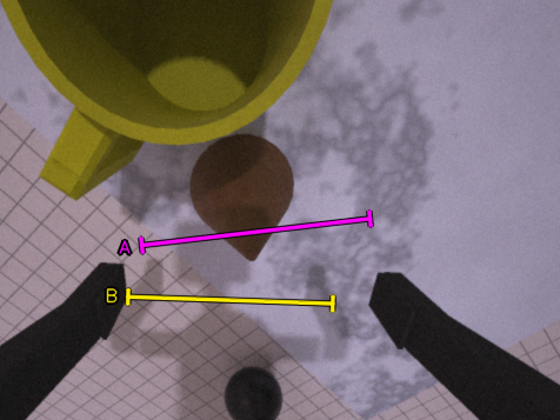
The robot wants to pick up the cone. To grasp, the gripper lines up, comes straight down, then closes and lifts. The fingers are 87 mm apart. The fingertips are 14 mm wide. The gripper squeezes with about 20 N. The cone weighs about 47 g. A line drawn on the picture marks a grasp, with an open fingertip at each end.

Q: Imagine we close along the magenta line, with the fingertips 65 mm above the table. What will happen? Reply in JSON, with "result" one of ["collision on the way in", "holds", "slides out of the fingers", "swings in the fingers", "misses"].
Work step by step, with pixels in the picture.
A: Open fingertips: (141, 245) and (370, 218)
Way in: clear.
The fingers overlap it by 20 mm from their tips.
Width at the pads: 15 mm
Once gripped, the pads press on it about 20° from head-on.
Weight: about 47 g
Center of mass: (243, 201), 0 mm horizontally from the middle of where it's gripped
The pads can hold that.
Answer: {"result": "holds"}
